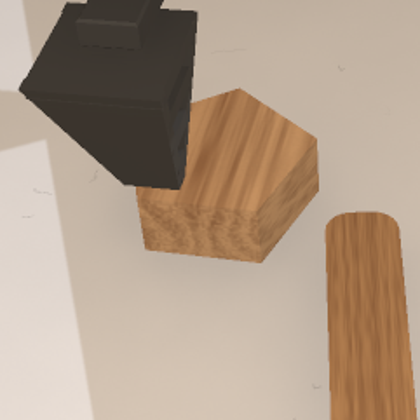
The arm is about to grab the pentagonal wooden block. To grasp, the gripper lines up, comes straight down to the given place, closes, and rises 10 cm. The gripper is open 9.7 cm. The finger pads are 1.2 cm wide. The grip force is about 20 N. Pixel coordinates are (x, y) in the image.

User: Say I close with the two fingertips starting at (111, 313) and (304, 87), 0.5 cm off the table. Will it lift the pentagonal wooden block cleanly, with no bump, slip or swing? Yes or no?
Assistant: Yes
